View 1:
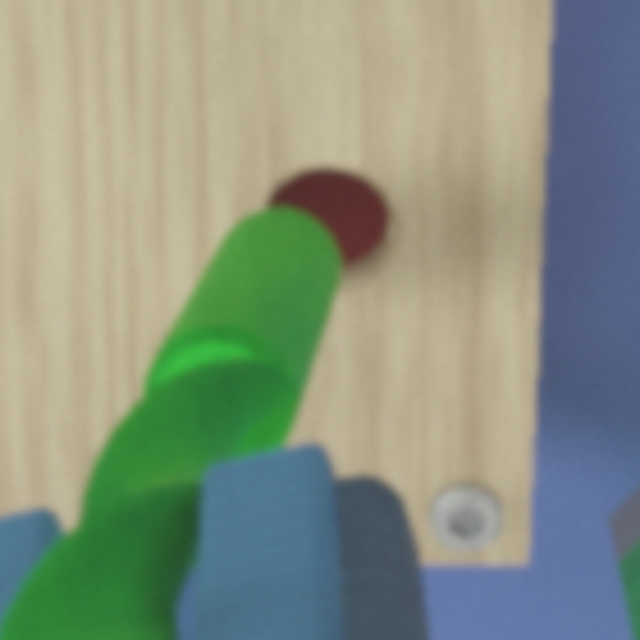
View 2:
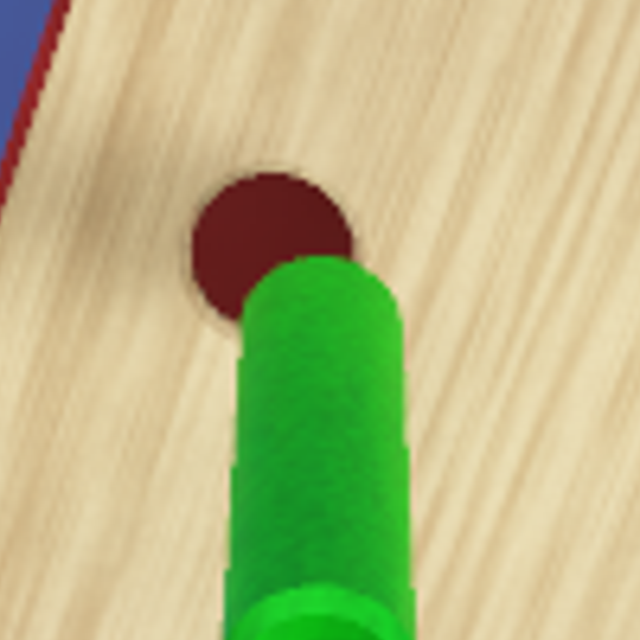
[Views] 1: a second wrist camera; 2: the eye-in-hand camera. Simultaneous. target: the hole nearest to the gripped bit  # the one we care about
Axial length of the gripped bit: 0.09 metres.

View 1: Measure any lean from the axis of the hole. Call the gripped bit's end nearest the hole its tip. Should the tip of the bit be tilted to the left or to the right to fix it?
The tip should be tilted to the left.
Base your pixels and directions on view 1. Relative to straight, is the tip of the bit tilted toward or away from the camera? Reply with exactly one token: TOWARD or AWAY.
AWAY
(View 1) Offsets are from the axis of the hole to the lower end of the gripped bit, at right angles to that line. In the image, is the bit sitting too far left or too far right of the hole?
Left
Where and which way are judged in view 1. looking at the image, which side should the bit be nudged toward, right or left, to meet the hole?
right
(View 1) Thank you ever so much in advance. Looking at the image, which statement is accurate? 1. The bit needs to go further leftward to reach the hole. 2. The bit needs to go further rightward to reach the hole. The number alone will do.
2
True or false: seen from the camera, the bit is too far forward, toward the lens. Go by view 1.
True
